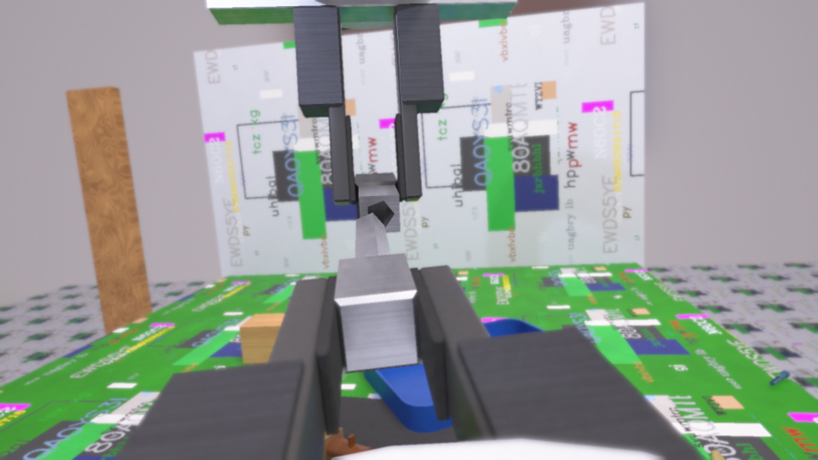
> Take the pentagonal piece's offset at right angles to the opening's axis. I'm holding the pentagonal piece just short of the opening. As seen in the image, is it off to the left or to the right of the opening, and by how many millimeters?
To the left, 4 mm
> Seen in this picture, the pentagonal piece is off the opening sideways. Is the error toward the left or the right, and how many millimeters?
Toward the left, 4 mm
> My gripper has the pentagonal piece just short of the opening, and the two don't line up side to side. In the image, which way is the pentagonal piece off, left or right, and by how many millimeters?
Left, 4 mm
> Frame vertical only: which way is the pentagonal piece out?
Toward the bottom
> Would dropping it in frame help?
No
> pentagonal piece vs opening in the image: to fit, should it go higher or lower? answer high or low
high
